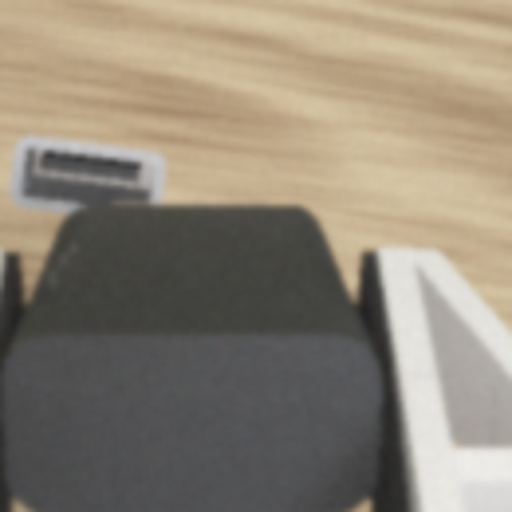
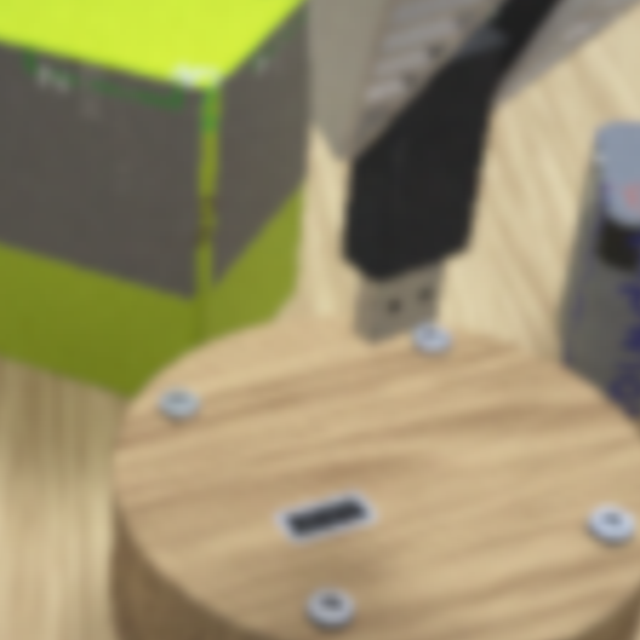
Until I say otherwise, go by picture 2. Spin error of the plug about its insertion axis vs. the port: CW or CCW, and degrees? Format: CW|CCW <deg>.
CCW 8
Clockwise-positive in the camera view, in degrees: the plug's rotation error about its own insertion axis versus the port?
-8°
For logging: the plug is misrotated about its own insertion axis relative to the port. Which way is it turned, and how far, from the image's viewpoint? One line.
counterclockwise 8 degrees
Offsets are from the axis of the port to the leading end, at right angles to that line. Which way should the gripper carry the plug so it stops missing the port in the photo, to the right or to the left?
It should carry it to the left.
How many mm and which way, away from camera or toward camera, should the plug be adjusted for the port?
7.5 mm toward the camera.
